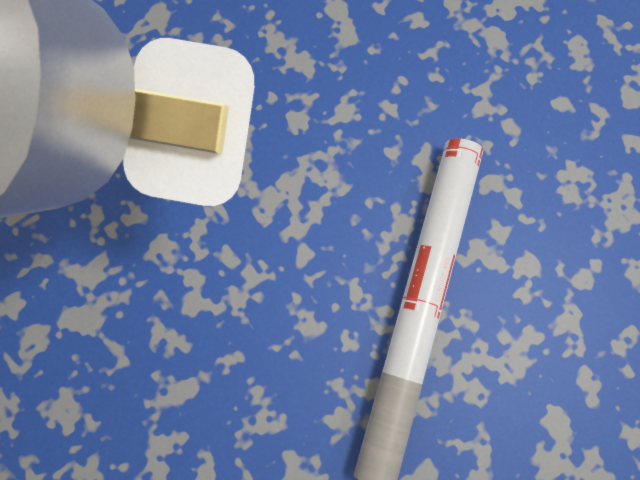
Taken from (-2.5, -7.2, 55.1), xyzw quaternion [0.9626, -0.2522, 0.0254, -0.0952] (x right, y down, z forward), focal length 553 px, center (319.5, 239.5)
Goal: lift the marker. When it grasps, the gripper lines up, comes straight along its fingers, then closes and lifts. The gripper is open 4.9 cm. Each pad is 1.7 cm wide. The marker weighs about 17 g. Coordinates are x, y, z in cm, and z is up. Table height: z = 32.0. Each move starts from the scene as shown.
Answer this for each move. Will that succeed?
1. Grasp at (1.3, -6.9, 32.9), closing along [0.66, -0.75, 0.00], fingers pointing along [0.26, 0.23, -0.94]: Yes.
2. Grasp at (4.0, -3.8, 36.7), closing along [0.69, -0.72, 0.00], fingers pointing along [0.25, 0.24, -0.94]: No.
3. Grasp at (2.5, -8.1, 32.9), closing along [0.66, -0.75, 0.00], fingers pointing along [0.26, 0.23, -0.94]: Yes.
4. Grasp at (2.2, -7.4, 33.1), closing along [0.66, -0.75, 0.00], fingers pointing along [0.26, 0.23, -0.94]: Yes.
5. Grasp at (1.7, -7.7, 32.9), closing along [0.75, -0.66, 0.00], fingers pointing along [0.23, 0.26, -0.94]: Yes.
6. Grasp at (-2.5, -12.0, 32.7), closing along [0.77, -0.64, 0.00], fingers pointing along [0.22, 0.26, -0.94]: Yes.
